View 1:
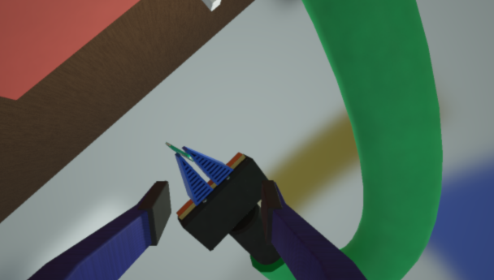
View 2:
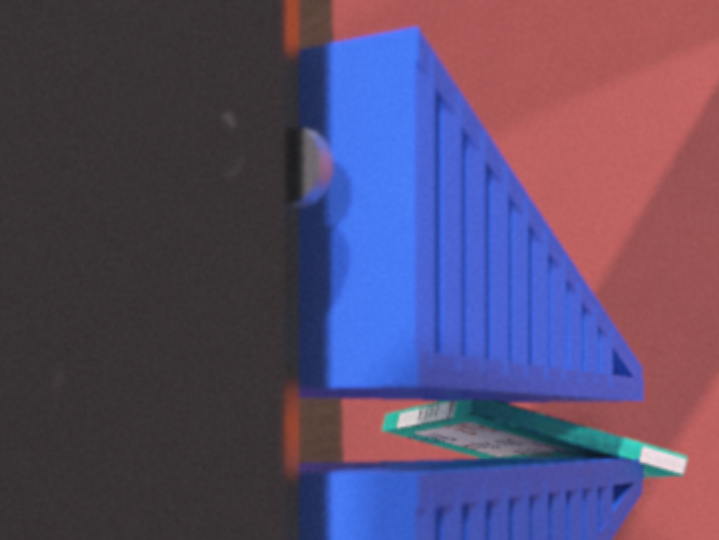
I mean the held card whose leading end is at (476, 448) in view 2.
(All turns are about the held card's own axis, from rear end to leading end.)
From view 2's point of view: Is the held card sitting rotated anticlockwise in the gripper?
No
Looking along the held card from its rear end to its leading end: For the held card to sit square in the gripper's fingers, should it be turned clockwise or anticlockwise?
Anticlockwise
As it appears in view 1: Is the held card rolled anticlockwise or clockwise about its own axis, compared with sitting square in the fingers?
Anticlockwise
